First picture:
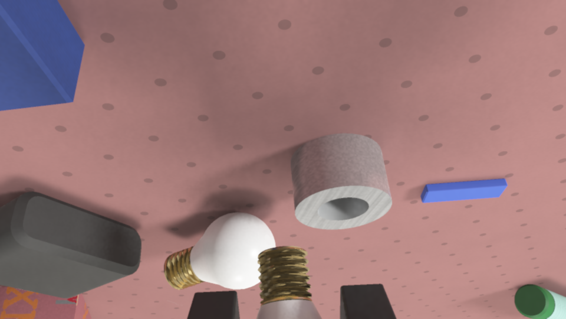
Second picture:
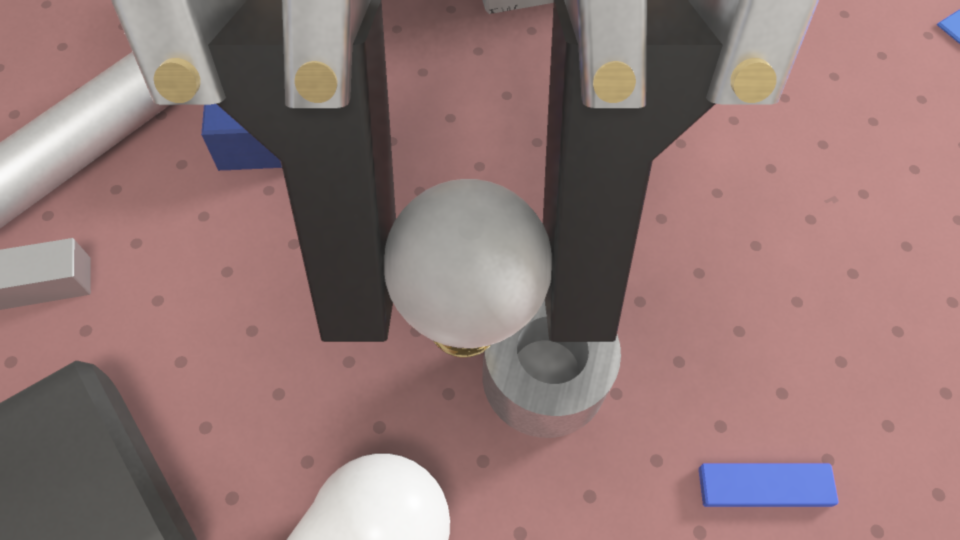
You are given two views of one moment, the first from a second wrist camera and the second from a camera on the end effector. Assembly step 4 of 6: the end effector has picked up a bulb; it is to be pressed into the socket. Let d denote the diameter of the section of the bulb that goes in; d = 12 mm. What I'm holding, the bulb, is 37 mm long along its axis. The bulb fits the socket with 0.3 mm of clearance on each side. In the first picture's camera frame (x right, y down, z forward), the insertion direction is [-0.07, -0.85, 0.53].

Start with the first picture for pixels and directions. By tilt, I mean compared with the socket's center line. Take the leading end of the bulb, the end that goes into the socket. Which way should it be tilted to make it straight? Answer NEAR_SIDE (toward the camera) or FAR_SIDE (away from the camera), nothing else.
FAR_SIDE

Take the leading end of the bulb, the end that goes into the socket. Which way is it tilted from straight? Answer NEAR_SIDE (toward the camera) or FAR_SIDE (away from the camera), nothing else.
NEAR_SIDE

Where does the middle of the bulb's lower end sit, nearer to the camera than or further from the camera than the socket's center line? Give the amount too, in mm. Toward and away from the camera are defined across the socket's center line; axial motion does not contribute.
1.5 mm nearer

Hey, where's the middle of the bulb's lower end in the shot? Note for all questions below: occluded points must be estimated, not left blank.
(282, 253)

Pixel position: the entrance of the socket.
(343, 209)

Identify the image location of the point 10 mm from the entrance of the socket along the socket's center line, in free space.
(348, 247)

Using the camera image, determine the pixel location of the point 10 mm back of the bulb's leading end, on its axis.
(285, 296)

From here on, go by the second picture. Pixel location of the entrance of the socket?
(552, 349)

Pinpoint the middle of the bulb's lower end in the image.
(463, 323)

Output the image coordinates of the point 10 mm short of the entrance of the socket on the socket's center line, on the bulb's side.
(559, 327)

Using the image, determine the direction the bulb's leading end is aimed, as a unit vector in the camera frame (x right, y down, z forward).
[-0.04, 0.37, 0.93]

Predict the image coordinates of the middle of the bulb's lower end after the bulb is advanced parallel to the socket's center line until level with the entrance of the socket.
(462, 346)

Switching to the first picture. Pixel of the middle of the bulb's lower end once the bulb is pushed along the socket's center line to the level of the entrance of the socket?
(279, 213)

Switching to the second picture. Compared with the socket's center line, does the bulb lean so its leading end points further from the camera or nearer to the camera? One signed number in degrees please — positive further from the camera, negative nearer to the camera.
4
